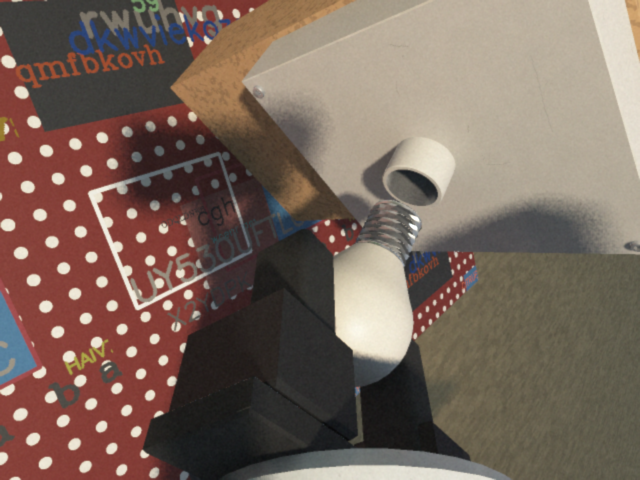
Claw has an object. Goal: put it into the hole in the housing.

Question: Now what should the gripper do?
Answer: It's lined up and straight, so guide it straight in.

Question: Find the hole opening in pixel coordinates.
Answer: [411, 188]

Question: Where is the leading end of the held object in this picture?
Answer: [397, 215]

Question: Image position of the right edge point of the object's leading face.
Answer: [419, 226]

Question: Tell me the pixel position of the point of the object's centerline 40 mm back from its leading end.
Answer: [345, 325]

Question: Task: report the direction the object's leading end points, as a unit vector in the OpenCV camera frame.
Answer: [0.44, -0.79, 0.43]

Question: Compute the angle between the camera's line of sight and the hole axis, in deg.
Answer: 54.1°

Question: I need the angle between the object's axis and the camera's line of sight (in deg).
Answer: 57.8°

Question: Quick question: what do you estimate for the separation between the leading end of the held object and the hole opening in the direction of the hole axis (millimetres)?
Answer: 12 mm

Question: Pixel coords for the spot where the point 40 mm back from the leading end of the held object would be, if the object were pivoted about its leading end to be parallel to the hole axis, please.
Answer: [345, 325]

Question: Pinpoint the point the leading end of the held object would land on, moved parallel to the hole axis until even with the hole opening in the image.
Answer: [410, 187]
